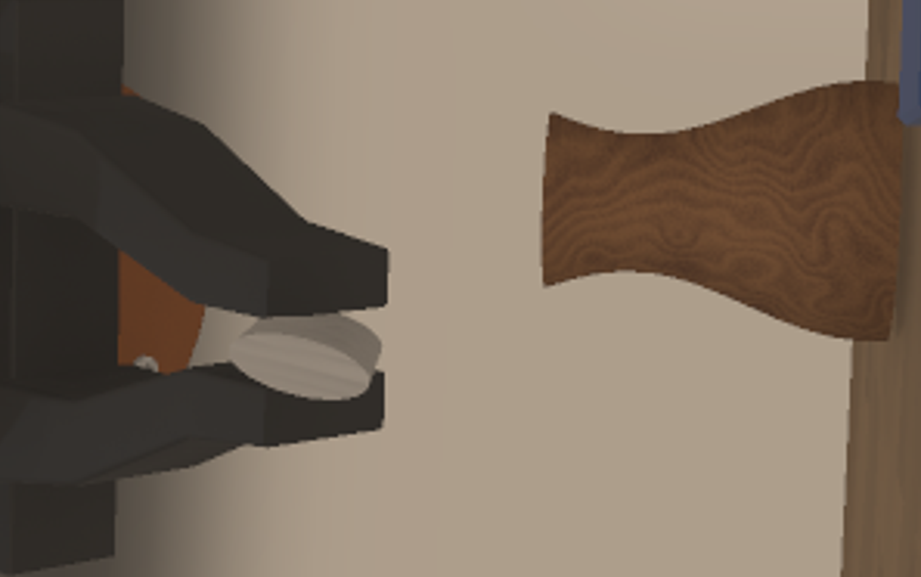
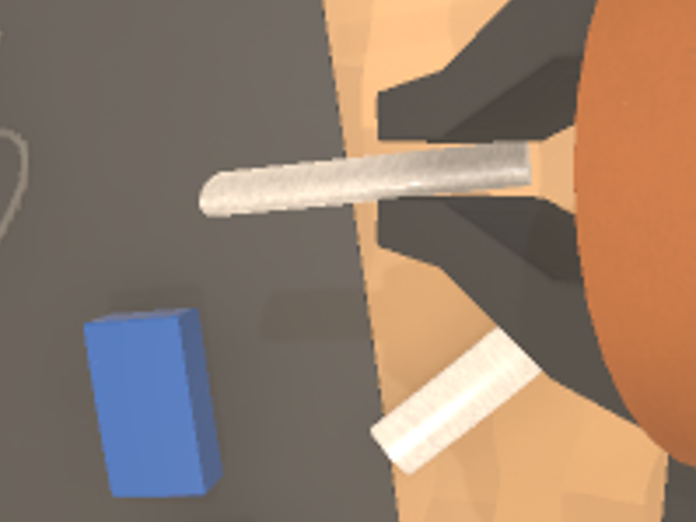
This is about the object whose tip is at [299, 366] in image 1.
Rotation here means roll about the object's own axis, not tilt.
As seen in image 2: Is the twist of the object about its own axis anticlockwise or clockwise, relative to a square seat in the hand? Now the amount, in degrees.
12.4° anticlockwise

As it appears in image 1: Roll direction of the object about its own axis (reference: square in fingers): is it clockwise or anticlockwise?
Clockwise

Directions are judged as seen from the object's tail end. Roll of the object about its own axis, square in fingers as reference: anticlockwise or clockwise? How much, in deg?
12.4° anticlockwise

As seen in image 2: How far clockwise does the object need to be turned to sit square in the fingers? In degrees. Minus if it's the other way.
12.4
